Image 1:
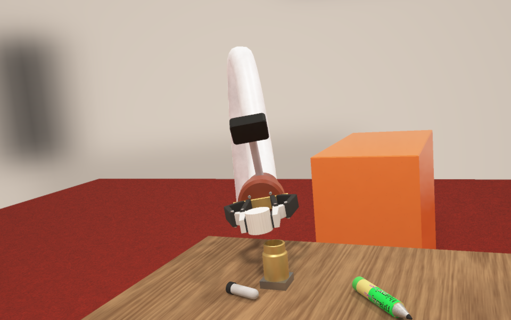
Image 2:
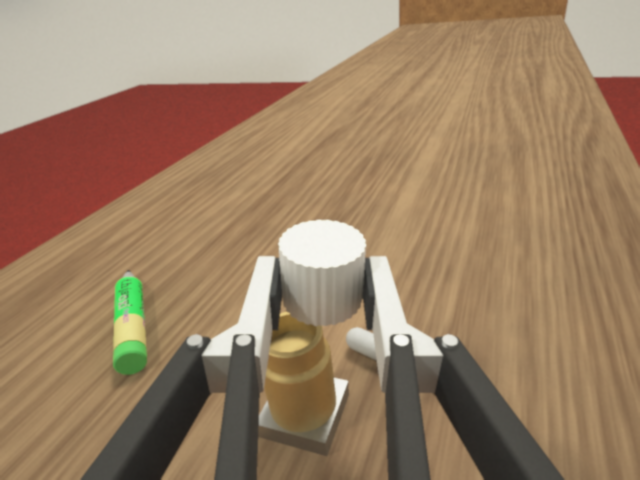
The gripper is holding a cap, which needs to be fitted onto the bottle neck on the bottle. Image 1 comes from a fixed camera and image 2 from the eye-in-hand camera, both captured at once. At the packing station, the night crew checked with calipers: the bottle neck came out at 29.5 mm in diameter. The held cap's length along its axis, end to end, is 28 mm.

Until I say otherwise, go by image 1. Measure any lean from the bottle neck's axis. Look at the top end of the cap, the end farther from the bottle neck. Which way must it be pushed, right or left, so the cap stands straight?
Right
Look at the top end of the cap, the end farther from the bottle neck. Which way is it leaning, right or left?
Left
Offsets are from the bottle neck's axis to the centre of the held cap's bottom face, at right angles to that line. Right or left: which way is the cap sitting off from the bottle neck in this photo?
left
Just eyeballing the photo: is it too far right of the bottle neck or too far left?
It's too far left.
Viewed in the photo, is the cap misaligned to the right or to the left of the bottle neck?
Left
